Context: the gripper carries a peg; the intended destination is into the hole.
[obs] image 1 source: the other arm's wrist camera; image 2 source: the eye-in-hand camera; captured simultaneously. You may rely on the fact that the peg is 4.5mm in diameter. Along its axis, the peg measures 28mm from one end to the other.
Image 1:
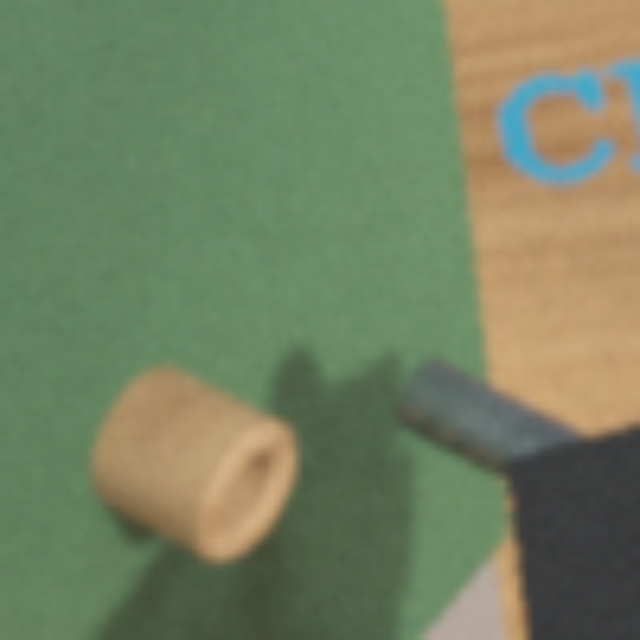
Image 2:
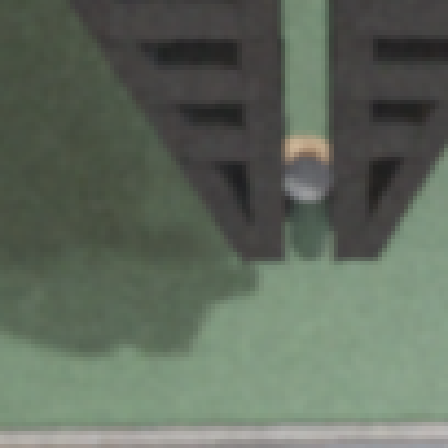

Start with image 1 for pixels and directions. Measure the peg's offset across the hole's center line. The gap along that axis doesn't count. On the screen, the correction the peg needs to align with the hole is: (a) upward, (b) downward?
(b) downward

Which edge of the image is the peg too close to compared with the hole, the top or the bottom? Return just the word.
top

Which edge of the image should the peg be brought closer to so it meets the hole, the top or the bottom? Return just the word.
bottom

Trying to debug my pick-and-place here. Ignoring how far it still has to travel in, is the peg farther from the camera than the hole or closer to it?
Farther
